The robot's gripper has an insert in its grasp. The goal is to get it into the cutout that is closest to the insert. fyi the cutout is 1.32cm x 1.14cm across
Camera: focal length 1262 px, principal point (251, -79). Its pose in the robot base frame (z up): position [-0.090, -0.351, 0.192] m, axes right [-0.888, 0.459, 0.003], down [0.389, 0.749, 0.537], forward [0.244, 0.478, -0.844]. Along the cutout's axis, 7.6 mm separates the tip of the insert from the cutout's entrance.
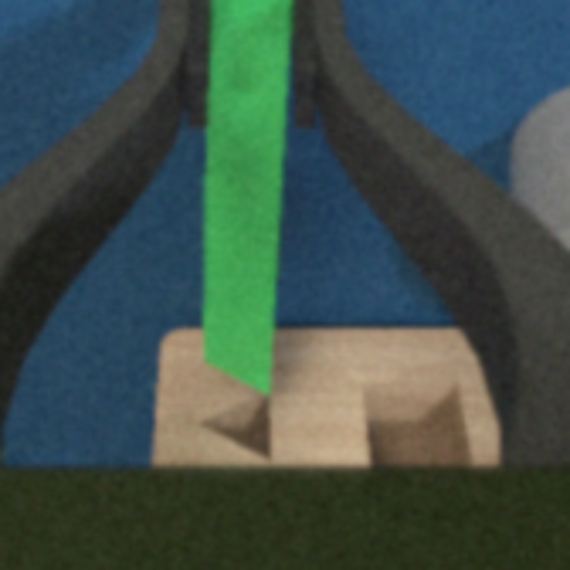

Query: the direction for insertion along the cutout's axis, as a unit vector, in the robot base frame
[0.46, 0.89, 0.00]
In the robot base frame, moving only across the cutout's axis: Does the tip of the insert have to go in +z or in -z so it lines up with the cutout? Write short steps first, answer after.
Move right ≈ -0.1 mm, along [-0.89, 0.46, 0.00]
Move away from the camera ≈ -5.1 mm, along [0.00, 0.00, -1.00]
z: -0.1 × 0.0 + -5.1 × -1.0 = 5.1 mm
=> +z
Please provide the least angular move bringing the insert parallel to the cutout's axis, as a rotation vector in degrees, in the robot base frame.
[0, 0, 2]
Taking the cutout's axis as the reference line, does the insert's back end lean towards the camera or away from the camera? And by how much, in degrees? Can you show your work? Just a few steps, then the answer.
If it were straight, the insert would be seen about 38° from end-on
It's seen about 38° from end-on
Its back end leans 38 - 38 = 0°
=> 0 degrees
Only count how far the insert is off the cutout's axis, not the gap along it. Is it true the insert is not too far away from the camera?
No
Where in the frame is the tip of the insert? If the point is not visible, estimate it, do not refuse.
(246, 365)
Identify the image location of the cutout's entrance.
(246, 423)
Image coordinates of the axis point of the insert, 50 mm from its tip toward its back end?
(256, 125)
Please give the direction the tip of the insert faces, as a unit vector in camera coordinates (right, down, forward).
[-0.03, 0.84, 0.54]
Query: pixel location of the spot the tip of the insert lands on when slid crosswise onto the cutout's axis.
(246, 392)
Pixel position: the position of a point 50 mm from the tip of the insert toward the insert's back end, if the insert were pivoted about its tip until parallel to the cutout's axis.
(246, 125)
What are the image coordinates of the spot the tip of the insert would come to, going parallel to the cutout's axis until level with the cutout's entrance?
(246, 396)
